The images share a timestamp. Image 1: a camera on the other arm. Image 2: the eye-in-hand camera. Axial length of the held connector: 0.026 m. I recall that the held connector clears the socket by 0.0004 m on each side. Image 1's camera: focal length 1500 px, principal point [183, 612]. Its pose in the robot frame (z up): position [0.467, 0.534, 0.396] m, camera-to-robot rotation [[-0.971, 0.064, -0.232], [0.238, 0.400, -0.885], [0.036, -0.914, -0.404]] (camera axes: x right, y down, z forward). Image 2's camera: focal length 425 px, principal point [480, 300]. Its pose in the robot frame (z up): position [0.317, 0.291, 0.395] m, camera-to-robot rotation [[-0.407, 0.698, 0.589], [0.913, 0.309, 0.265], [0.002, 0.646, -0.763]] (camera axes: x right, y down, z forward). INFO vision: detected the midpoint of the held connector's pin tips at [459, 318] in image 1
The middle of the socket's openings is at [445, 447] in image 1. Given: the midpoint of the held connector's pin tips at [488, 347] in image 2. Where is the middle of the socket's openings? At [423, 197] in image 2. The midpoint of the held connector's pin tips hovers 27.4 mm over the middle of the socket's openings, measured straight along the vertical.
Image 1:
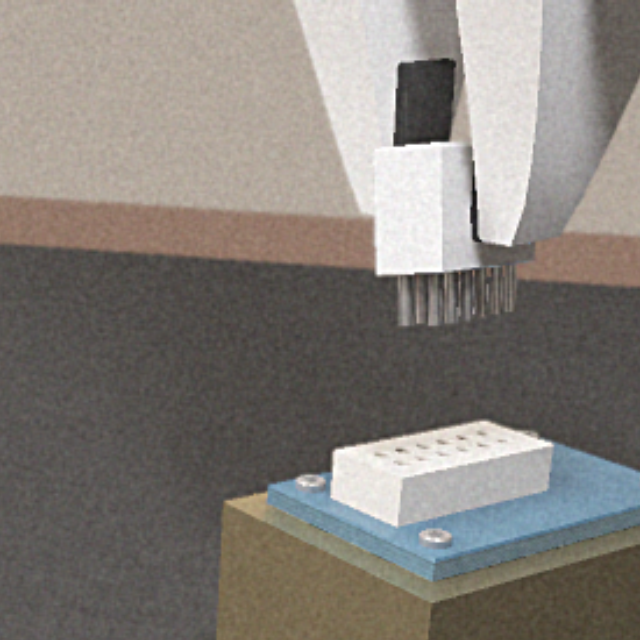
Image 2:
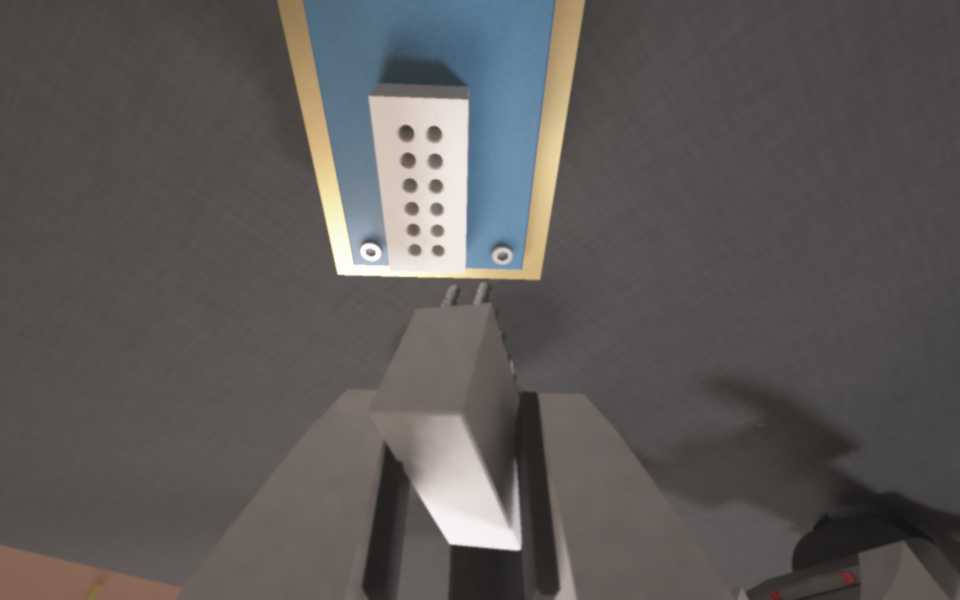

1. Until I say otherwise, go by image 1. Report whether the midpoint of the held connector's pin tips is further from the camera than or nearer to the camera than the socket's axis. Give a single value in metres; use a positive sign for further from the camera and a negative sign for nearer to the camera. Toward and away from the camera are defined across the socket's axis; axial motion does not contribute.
-0.019

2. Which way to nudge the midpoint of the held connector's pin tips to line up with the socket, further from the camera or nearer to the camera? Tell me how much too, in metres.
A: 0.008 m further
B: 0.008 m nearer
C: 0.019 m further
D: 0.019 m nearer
C

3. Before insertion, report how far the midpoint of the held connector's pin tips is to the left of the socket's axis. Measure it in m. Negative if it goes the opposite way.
0.000

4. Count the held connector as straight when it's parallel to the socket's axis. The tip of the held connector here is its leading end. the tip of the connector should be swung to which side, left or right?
left

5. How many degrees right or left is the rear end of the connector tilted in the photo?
7° left.

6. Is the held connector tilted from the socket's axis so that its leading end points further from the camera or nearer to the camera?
Nearer

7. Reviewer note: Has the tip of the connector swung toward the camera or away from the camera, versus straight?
The tip has swung 8° toward the camera.

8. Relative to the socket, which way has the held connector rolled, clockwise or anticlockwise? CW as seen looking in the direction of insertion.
Anticlockwise

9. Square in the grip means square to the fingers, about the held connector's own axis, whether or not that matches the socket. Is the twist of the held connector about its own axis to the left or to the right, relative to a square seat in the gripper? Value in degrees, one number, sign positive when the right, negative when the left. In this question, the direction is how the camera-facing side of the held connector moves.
17
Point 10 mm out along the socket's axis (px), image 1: [451, 393]
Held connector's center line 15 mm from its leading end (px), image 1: [458, 221]
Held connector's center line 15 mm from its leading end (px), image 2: [471, 418]
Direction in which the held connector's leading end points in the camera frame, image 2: [0.19, -0.62, 0.76]
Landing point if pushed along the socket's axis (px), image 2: [486, 257]
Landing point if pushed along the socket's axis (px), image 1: [441, 481]
